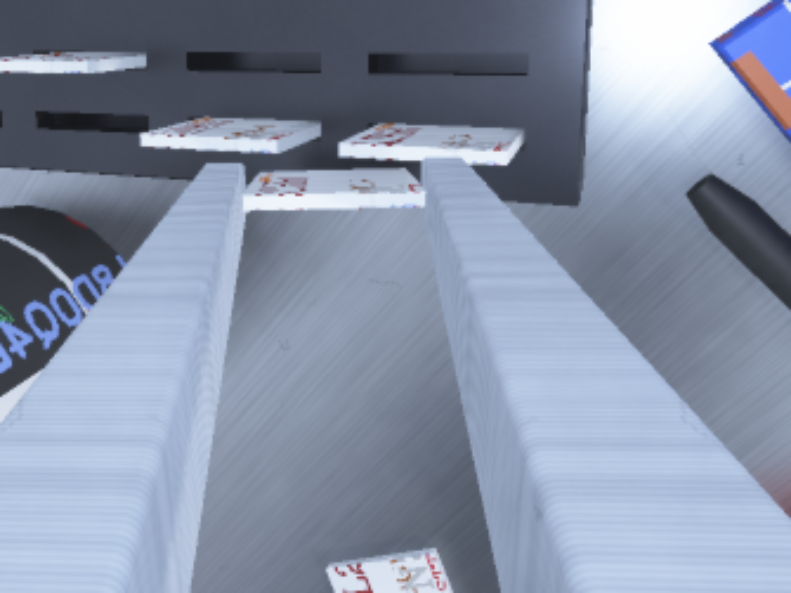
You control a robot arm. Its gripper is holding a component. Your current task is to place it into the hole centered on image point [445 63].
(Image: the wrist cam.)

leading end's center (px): (332, 176)
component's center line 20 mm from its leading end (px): (332, 190)
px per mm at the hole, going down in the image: 6.3
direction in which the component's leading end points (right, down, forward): [0.11, -0.09, 0.99]
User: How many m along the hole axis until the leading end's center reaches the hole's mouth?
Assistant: Can't tell exactly from nearly end-on: roughly 0.0000 to 0.0080 m. A side view would help.
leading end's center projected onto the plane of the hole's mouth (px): (341, 170)
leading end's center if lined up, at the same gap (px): (439, 65)
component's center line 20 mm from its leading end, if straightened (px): (291, 199)
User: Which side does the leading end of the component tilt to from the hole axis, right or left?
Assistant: left
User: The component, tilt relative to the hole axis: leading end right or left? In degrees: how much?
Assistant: 17° left
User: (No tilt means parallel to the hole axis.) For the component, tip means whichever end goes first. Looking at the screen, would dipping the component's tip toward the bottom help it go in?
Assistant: No
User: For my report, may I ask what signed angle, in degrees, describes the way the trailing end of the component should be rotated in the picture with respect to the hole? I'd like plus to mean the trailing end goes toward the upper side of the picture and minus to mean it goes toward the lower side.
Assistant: -5°
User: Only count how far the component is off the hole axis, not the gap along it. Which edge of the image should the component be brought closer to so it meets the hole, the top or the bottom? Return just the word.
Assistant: top
